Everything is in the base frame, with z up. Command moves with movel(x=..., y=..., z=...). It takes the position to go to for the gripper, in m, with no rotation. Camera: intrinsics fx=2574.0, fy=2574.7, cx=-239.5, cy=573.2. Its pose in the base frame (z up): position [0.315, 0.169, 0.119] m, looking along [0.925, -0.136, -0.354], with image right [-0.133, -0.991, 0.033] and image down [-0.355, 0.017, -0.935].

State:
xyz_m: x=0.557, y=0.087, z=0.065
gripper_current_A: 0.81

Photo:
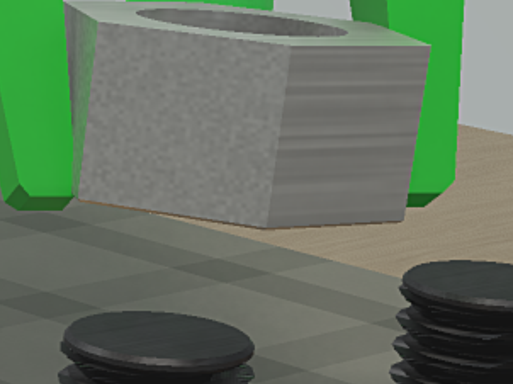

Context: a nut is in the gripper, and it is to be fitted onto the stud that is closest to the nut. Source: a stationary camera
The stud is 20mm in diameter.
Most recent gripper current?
0.81 A
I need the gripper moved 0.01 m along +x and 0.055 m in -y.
movel(x=0.567, y=0.032, z=0.065)
